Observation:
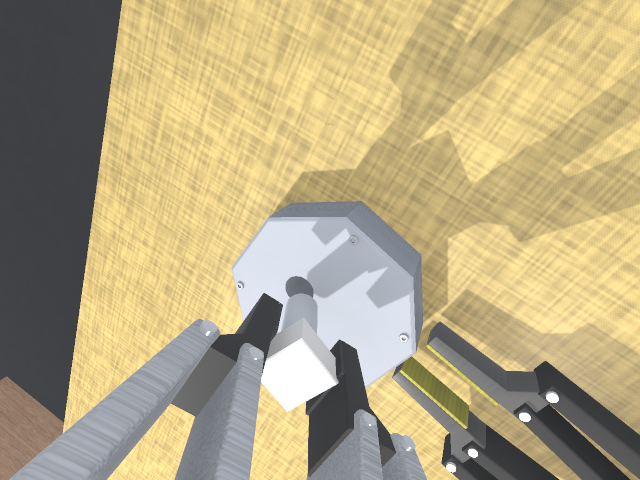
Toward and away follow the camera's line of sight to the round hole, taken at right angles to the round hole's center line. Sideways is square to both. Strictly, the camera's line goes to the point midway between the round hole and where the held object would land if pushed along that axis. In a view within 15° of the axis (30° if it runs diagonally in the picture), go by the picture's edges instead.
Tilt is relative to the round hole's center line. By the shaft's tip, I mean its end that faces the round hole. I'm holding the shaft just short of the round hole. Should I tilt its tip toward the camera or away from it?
Toward the camera.
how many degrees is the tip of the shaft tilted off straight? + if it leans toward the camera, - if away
-16°
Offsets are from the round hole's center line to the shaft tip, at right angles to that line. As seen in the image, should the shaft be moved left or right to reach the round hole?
Left
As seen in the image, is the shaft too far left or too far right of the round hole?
Too far right
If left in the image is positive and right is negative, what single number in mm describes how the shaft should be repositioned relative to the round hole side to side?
+6.0 mm
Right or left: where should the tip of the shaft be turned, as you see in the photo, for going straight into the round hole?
right
